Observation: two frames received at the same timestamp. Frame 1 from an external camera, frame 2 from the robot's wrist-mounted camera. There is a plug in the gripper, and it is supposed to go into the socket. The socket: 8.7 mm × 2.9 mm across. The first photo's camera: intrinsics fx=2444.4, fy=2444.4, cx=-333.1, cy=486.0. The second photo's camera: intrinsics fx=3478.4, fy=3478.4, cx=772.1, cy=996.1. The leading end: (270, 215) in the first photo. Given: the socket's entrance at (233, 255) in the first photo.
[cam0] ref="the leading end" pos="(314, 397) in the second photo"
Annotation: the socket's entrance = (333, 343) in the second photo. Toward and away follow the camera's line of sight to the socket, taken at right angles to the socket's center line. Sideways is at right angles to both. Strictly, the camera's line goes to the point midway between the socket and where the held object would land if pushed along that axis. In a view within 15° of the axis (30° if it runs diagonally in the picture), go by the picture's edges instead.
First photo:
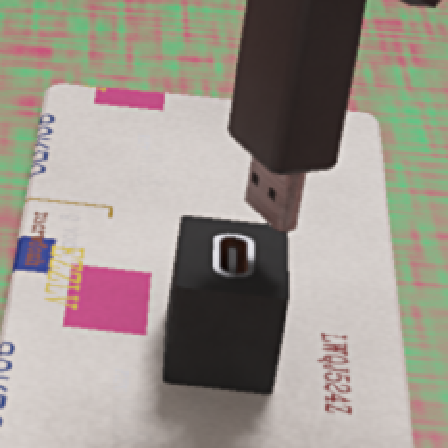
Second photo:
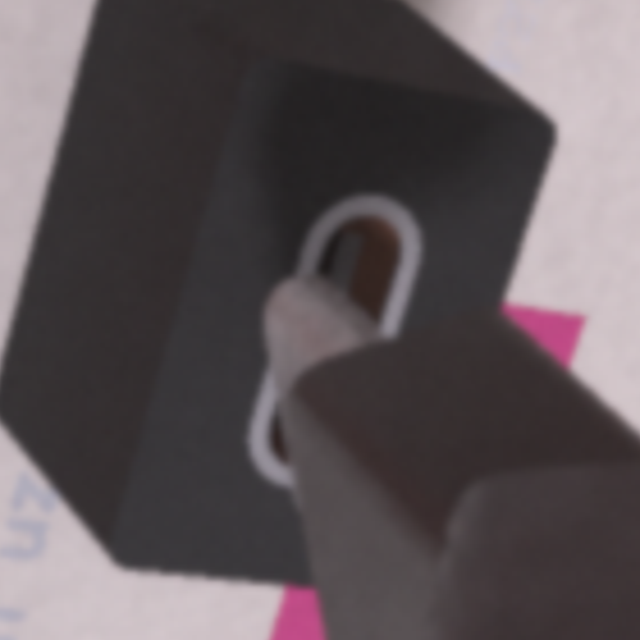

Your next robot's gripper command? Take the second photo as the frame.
Roll the plug 27° clockwise, as seen from its tail end. Shift the plug 2 mm to the right and 2 mm away from the viewer. Then guide it straight in.
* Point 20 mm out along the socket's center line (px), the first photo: (263, 69)
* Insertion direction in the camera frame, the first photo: [-0.02, 0.85, 0.53]
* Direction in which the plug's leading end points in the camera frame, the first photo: [-0.02, 0.85, 0.53]
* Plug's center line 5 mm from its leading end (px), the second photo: (385, 470)
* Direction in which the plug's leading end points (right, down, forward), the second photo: [-0.50, -0.54, 0.68]
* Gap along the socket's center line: 5 mm
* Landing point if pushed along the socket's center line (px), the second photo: (251, 332)
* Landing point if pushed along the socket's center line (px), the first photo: (262, 258)
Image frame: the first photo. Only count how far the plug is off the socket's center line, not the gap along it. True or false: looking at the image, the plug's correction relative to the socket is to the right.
False
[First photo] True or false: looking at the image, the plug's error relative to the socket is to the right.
True
